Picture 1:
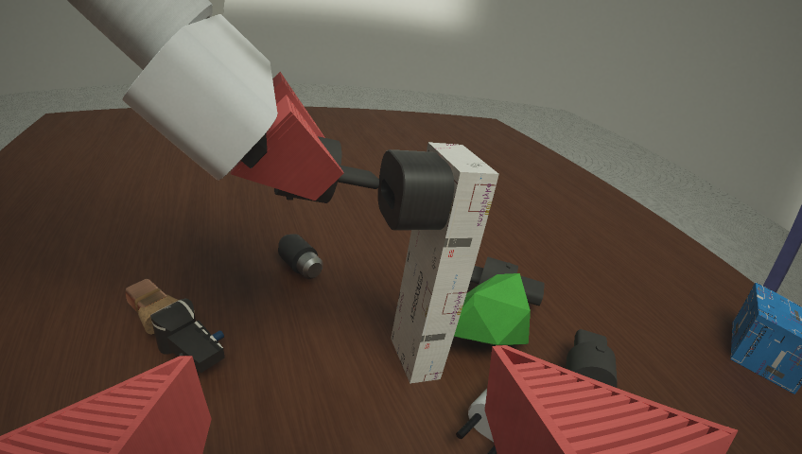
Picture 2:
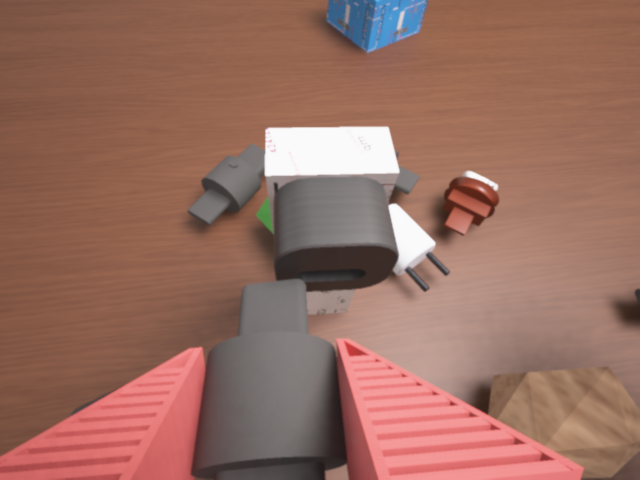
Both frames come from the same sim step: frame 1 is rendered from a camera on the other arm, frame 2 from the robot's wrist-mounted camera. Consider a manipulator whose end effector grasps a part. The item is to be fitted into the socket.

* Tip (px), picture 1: [373, 180]
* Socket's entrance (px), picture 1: [387, 193]
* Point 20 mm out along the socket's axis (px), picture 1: [345, 193]
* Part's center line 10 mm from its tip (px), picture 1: [354, 176]
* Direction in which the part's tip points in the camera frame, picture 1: [0.90, 0.15, 0.40]
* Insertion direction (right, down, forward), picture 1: [0.94, -0.01, 0.33]
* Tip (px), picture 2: [273, 286]
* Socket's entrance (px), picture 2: [330, 275]
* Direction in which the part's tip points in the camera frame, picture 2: [-0.07, -0.76, 0.64]
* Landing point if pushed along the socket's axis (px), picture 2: [273, 279]
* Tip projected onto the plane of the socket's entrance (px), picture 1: [378, 180]
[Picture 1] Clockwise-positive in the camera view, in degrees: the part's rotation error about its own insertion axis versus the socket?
-8°
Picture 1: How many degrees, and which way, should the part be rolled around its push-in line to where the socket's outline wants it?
8° clockwise.
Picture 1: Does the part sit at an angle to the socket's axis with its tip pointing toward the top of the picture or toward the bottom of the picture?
Down
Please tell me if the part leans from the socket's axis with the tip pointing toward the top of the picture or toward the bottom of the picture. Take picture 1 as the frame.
Down
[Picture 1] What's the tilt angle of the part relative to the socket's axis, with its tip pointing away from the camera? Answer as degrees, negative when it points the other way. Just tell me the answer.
4
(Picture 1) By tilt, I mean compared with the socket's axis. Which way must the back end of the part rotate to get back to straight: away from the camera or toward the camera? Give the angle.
Away from the camera, 4°
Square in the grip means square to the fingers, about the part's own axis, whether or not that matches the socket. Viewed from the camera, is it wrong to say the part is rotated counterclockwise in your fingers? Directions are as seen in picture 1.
No
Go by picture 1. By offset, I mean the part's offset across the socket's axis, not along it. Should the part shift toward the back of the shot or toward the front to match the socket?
Toward the front
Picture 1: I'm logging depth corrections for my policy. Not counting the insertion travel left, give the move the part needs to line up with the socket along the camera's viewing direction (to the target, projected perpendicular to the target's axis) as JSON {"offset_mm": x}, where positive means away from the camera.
{"offset_mm": -16}
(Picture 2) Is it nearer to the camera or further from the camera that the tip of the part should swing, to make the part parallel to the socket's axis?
Nearer
